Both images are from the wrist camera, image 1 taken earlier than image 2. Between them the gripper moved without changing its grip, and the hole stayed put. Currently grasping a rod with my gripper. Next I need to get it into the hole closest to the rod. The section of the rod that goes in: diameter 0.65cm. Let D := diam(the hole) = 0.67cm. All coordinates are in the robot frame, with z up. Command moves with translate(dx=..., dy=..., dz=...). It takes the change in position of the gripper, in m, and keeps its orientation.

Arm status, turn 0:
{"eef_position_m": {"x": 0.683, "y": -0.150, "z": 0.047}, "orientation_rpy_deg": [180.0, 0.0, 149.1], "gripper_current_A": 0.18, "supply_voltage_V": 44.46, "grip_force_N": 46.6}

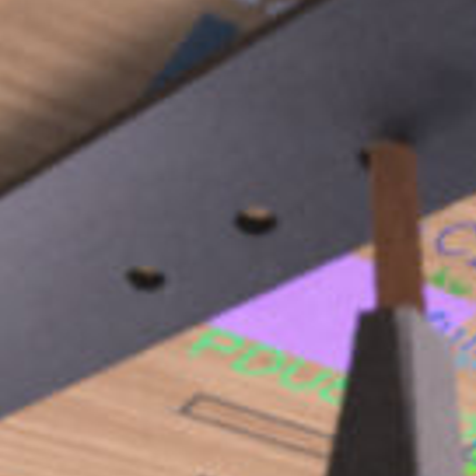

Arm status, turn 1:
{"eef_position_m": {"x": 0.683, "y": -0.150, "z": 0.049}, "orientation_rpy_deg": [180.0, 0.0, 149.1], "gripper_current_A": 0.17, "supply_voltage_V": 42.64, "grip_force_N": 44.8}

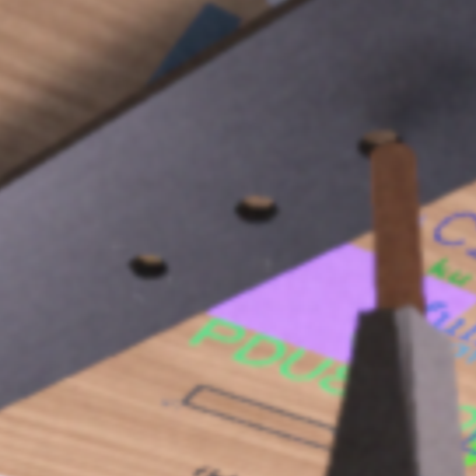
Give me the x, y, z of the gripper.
{"x": 0.683, "y": -0.150, "z": 0.049}

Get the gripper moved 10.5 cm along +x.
translate(dx=0.105, dy=0.000, dz=0.000)

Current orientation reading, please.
[180.0, 0.0, 149.1]

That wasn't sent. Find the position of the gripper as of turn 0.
{"x": 0.683, "y": -0.150, "z": 0.047}
